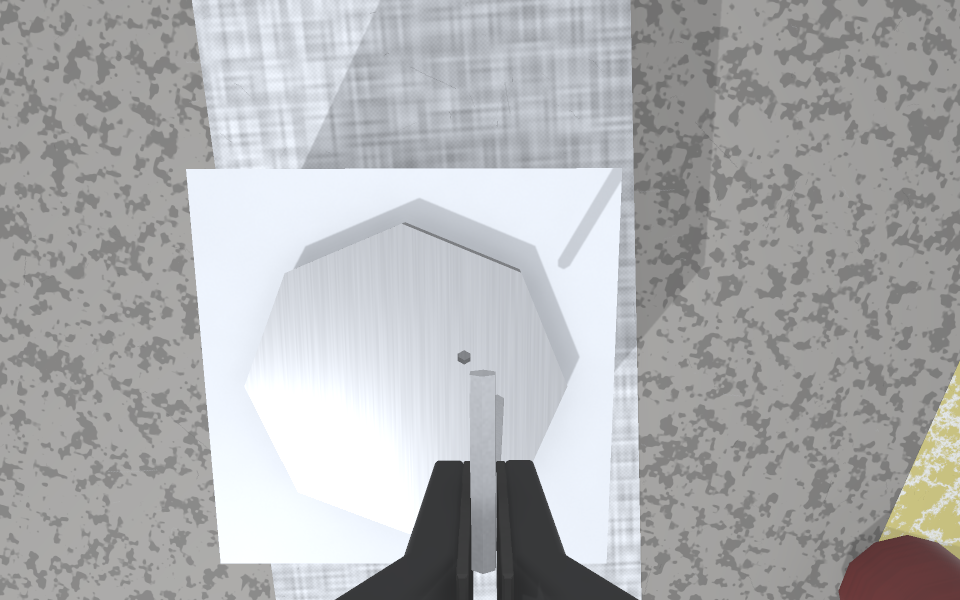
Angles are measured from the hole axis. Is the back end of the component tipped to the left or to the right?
left

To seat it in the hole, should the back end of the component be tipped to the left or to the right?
right

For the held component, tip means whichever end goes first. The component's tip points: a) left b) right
b

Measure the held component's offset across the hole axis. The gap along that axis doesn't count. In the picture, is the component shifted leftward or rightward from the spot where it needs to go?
It's shifted rightward.

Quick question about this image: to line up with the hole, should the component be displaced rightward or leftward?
It should be displaced leftward.

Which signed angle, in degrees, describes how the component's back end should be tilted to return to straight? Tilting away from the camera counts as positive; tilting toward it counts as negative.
+3°

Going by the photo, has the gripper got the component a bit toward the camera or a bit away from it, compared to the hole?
A bit away from the camera, 4.0 mm.

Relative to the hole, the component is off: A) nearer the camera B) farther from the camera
B
